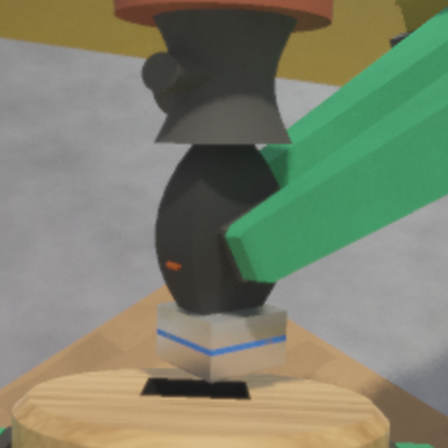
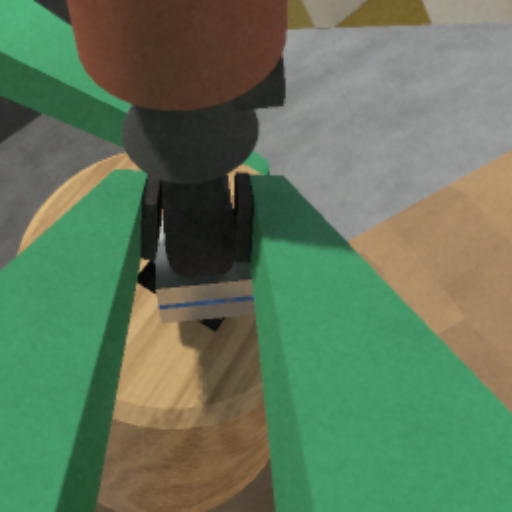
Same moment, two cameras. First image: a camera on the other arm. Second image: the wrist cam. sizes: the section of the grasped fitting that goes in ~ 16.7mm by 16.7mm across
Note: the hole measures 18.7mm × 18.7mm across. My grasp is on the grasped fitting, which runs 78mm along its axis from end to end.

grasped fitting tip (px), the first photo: (220,362)
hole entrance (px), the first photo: (196,388)
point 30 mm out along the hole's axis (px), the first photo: (202,218)
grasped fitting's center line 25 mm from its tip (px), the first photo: (222,225)
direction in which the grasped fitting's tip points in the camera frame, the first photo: [-0.01, 0.96, 0.27]
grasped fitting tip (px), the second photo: (204,282)
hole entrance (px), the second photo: (200,269)
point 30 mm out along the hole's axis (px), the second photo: (212,174)
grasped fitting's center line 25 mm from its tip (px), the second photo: (195,188)
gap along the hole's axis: 4.3 mm
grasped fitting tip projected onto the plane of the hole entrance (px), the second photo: (202,294)
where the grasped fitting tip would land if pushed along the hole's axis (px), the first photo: (219,385)
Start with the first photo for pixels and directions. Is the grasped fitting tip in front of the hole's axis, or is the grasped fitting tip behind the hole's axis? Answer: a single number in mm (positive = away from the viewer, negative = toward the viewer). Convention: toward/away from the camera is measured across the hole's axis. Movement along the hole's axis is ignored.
3.3
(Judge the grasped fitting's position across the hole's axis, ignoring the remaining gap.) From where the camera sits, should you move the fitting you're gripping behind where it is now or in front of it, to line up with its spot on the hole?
In front
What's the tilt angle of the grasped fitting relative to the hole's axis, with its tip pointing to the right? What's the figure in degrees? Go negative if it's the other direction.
1
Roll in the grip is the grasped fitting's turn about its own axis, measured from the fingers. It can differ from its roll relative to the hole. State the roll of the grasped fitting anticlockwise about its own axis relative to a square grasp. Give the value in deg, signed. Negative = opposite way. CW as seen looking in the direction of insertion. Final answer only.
6
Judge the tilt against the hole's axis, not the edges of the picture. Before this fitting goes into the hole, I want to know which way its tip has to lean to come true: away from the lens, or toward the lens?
Toward the lens
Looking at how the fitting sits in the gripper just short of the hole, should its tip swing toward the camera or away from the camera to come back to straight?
Its tip should swing 10° toward the camera.
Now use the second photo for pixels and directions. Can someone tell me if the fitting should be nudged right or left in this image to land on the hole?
It should be nudged left.
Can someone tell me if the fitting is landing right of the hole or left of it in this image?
It's landing right of it.
